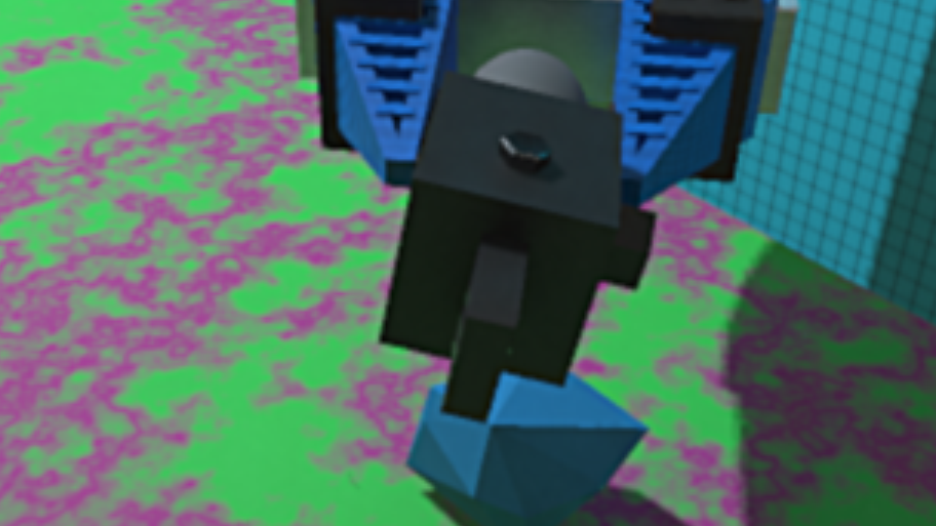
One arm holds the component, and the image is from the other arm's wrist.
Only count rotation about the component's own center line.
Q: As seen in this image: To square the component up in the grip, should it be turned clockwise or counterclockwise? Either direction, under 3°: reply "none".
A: Counterclockwise

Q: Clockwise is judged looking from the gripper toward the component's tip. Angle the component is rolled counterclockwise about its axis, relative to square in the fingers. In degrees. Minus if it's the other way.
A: +10

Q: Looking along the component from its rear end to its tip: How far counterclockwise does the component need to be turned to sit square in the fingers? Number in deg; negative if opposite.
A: -10

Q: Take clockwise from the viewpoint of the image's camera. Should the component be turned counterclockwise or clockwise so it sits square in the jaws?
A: Counterclockwise
